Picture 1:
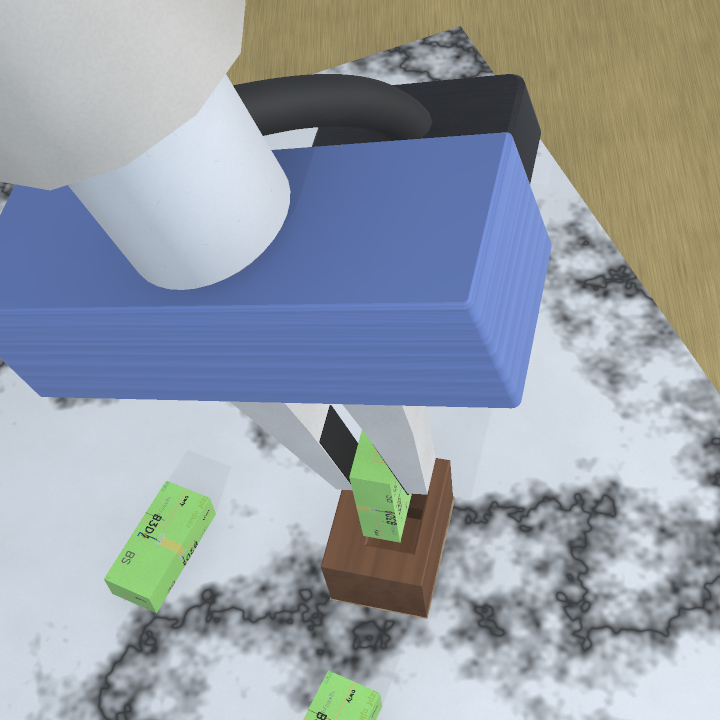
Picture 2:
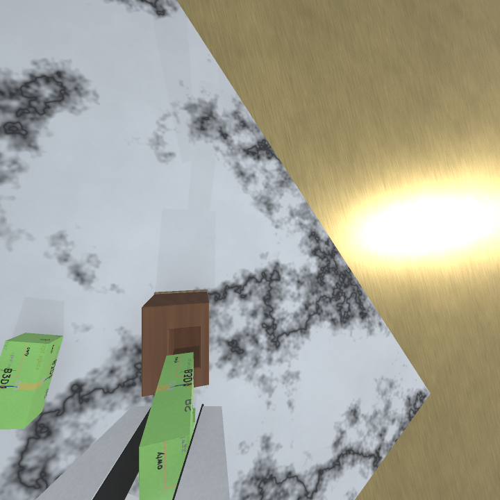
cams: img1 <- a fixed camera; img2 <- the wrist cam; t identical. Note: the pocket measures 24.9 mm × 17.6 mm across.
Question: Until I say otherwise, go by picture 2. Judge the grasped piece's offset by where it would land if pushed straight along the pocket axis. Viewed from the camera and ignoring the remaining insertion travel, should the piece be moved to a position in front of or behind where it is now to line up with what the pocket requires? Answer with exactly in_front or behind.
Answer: in_front
